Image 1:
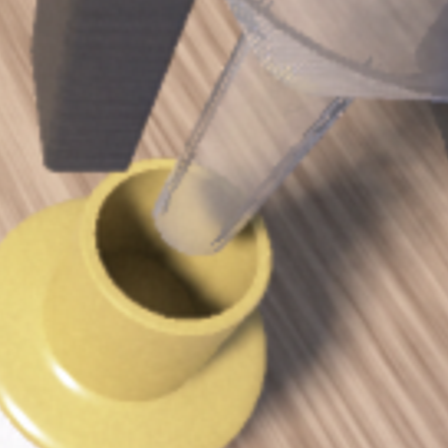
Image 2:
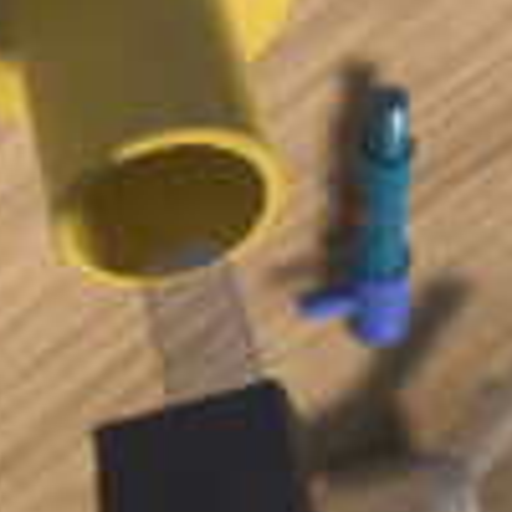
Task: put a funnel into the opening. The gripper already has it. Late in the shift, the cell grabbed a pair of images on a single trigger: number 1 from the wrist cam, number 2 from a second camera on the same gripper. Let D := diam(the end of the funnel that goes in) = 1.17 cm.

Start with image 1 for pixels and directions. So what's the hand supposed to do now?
It's lined up and straight, so push it straight in.
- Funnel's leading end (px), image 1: [194, 218]
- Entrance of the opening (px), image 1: [176, 241]
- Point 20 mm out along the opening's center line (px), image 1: [224, 169]
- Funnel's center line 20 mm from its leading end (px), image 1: [247, 138]
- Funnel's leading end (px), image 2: [187, 275]
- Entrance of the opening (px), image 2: [168, 214]
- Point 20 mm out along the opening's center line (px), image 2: [209, 379]
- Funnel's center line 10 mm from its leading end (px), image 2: [209, 359]
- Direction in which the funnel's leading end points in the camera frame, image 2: [-0.14, -0.85, 0.50]
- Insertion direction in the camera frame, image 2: [-0.14, -0.86, 0.50]
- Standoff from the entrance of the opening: 7.8 mm
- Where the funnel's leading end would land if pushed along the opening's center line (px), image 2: [171, 213]
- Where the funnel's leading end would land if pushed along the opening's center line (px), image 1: [176, 244]
